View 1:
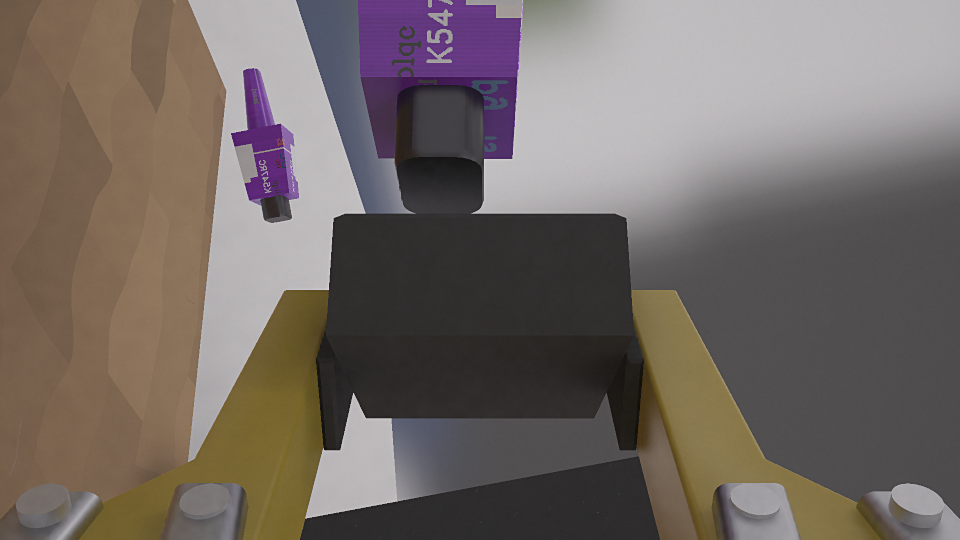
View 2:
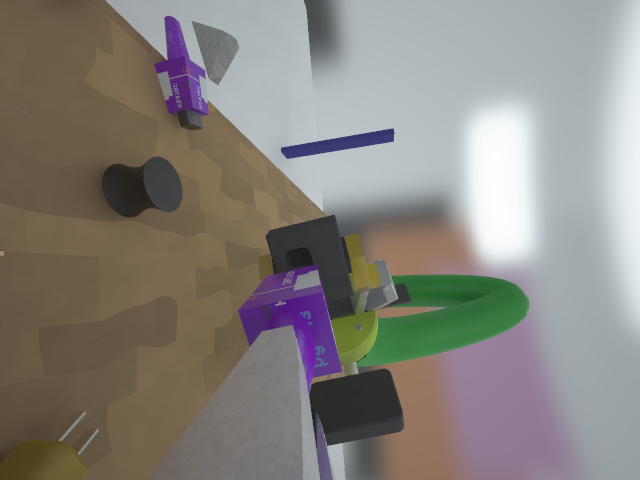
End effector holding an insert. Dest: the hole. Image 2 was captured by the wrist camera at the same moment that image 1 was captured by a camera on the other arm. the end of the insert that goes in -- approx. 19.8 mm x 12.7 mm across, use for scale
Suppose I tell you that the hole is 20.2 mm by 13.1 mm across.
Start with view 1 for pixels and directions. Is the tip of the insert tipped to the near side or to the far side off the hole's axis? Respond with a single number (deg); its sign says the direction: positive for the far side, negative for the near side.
1
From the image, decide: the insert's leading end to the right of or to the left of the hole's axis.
left
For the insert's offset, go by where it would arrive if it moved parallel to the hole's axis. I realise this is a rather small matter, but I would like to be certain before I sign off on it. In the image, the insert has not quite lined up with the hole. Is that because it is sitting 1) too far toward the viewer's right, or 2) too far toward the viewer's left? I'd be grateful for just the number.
2
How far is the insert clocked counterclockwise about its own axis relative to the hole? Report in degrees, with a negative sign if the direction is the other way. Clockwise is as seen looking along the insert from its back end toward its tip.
0
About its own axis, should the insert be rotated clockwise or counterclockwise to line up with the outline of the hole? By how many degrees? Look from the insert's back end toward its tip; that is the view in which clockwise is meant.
0°
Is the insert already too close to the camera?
Yes
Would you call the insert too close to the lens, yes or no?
Yes
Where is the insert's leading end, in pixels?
x=440, y=187
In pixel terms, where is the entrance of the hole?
x=448, y=276
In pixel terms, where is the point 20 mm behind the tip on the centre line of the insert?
x=443, y=72
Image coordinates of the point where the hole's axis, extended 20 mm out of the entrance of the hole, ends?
x=449, y=156
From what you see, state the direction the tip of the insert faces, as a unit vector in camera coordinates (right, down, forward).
[0.00, 0.93, -0.37]
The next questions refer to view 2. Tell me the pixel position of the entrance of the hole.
x=301, y=267
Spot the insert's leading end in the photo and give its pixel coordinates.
x=300, y=285
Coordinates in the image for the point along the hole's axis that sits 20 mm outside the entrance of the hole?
x=298, y=281
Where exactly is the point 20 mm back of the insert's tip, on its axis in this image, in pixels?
x=297, y=303
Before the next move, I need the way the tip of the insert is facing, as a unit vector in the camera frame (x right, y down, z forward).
[0.00, -0.25, 0.97]
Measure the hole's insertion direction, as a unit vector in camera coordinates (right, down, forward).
[0.01, -0.24, 0.97]
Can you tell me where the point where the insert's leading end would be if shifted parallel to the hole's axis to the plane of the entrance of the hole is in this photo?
x=301, y=276
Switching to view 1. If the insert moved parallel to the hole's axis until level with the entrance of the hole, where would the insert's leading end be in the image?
x=439, y=263
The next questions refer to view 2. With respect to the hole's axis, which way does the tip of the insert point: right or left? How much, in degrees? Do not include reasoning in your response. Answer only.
0°
